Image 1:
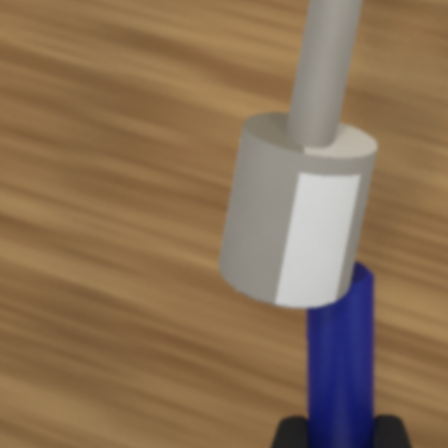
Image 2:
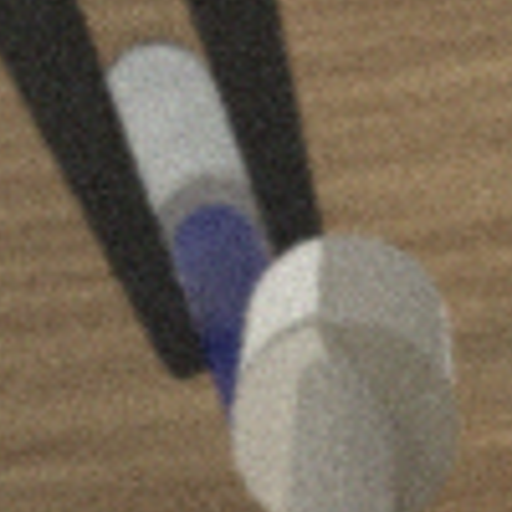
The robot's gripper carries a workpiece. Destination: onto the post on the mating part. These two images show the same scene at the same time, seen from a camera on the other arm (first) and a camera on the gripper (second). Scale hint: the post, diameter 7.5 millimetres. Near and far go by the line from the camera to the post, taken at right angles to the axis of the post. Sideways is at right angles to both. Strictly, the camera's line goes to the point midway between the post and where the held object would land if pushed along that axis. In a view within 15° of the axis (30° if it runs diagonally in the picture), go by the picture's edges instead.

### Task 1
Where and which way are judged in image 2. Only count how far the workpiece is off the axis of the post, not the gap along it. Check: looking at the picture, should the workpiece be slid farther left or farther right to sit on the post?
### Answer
Farther left

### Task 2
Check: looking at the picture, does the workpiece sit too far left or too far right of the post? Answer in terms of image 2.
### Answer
Too far right

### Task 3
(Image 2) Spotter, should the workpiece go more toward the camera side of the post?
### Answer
No

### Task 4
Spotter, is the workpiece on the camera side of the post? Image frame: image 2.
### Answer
Yes

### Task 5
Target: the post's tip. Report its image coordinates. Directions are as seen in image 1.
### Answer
(340, 271)

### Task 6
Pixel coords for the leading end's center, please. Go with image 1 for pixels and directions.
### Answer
(284, 274)

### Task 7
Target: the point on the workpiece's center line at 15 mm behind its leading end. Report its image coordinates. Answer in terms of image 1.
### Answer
(310, 133)

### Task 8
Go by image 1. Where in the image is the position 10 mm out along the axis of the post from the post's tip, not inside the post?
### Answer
(339, 184)

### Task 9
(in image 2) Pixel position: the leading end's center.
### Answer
(346, 331)

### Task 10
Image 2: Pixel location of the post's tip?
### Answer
(287, 424)

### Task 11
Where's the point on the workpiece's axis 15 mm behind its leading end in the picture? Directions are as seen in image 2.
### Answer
(344, 430)

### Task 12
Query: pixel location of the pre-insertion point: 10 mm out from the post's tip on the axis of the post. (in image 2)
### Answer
(308, 479)

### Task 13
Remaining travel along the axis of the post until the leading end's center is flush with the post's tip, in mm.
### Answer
2.5 mm

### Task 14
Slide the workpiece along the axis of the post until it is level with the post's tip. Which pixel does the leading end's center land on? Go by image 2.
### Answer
(340, 320)

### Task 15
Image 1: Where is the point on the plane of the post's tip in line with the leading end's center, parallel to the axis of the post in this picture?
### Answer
(284, 296)

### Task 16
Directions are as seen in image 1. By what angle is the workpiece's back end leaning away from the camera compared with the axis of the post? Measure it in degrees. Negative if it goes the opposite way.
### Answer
+1
